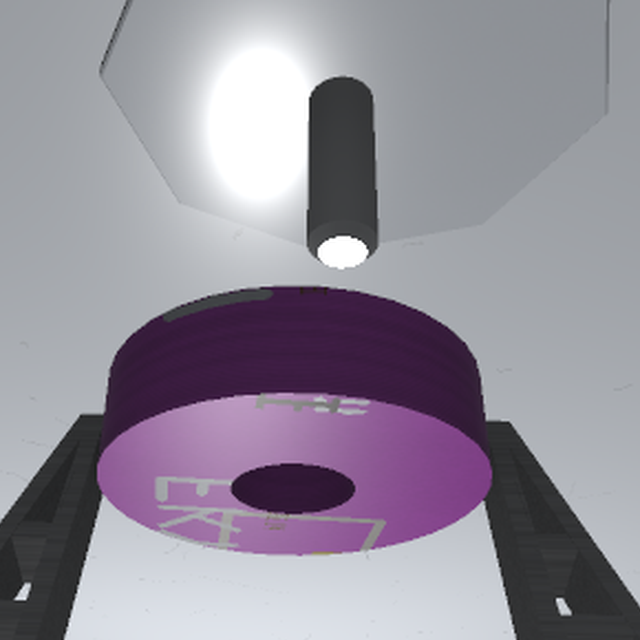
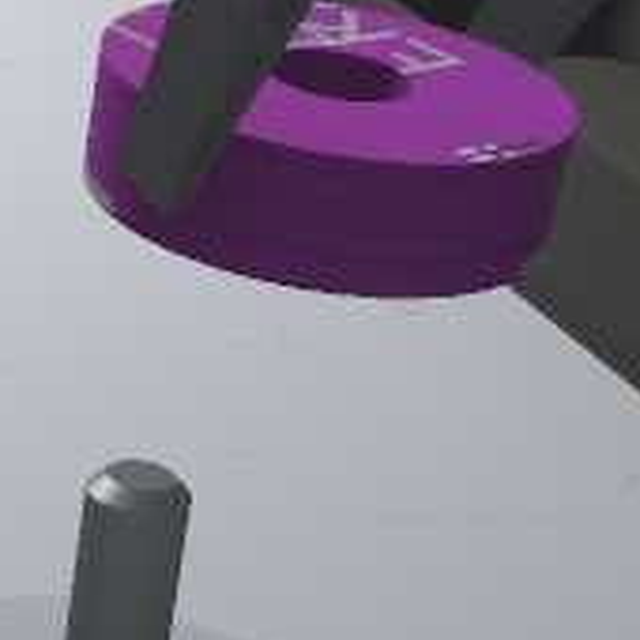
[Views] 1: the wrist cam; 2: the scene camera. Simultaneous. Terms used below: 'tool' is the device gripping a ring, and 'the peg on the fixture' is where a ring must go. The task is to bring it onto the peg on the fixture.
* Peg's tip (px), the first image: [342, 252]
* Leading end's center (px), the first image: [293, 395]
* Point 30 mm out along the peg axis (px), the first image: [344, 406]
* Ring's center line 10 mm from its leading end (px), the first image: [292, 459]
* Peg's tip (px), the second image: [141, 475]
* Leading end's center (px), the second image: [315, 205]
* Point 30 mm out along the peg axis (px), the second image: [177, 225]
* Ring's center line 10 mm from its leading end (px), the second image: [331, 116]
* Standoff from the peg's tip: 35 mm
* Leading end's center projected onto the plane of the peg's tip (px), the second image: [265, 497]
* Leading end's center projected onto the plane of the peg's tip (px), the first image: [296, 204]

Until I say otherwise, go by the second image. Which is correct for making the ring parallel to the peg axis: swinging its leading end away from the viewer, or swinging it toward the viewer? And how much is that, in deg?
1 deg toward

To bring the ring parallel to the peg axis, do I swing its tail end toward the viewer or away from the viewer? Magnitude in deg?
1 deg away

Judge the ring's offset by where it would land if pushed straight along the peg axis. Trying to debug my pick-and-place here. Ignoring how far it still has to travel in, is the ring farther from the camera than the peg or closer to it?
Closer

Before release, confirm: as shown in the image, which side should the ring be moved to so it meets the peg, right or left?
Left

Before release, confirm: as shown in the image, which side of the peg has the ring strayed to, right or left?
Right
